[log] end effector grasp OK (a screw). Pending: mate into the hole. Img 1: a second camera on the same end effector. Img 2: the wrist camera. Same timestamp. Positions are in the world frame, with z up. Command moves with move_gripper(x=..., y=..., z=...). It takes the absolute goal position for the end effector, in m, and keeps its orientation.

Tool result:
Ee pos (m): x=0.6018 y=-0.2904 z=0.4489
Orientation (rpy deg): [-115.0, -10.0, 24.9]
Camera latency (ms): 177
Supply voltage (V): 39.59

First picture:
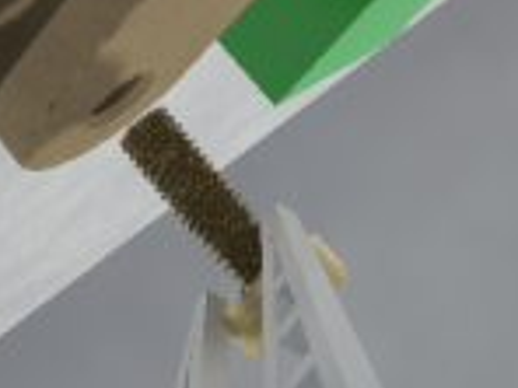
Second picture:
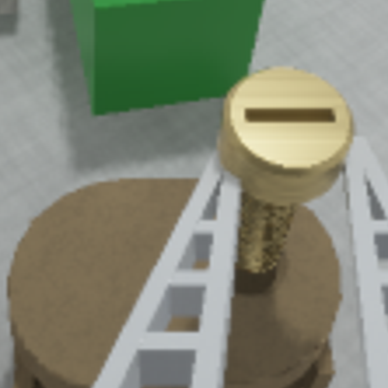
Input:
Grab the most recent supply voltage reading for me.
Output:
39.59 V
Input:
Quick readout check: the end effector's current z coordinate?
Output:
0.4489 m
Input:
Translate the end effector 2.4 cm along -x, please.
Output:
move_gripper(x=0.5778, y=-0.2904, z=0.4489)
